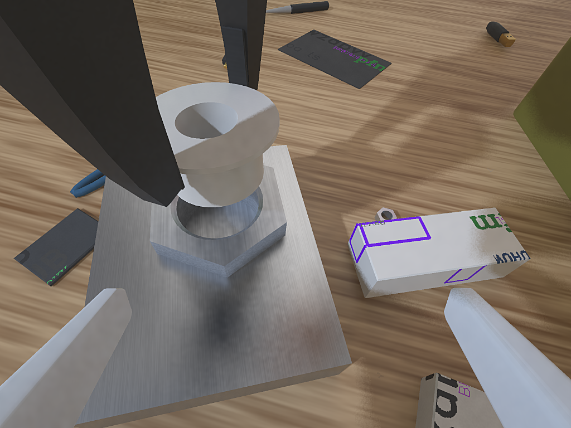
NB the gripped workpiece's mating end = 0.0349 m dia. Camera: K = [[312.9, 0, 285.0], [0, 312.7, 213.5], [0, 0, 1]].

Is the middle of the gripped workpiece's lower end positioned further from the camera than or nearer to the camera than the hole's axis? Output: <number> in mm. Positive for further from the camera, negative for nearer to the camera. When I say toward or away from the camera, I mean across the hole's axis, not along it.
-1
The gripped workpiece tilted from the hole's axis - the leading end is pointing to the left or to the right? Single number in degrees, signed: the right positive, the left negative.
2
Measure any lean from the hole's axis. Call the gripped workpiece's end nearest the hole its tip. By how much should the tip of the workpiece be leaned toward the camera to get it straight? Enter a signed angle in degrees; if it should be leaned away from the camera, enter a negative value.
-4°
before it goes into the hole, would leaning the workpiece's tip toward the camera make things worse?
yes
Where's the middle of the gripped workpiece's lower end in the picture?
(217, 172)
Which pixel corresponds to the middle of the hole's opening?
(217, 200)
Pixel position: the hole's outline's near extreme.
(223, 234)
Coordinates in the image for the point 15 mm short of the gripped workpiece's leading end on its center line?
(211, 140)
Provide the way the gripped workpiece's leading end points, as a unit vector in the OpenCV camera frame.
[-0.01, 0.63, 0.78]
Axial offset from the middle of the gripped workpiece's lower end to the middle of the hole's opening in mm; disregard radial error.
19 mm
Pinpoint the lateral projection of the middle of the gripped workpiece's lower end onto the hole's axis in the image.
(211, 170)
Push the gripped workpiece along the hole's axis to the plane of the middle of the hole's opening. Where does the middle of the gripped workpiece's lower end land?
(223, 202)
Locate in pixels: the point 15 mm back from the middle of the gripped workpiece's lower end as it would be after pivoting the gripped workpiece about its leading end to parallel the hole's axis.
(212, 142)
